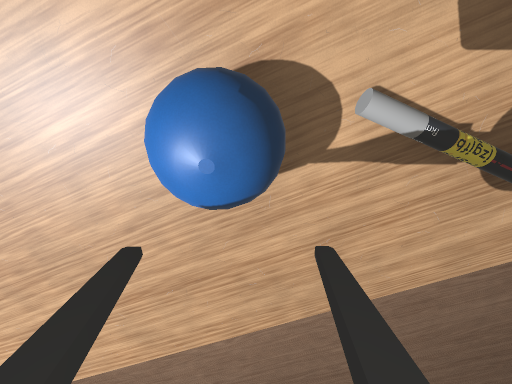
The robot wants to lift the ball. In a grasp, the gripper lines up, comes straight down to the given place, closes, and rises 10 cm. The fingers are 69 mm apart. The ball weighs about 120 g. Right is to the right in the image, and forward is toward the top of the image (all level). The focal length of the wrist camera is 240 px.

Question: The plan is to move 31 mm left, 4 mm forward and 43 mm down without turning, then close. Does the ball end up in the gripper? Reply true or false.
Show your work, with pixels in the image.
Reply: Open fingertips: [116, 192] and [242, 193]
Their height above the table: 44 mm
Way in: a finger hits the ball at [241, 202].
Answer: false

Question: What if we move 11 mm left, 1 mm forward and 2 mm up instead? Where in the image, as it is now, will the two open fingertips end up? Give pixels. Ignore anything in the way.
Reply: [109, 250] and [287, 250]

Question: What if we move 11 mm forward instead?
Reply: [135, 226] and [318, 226]
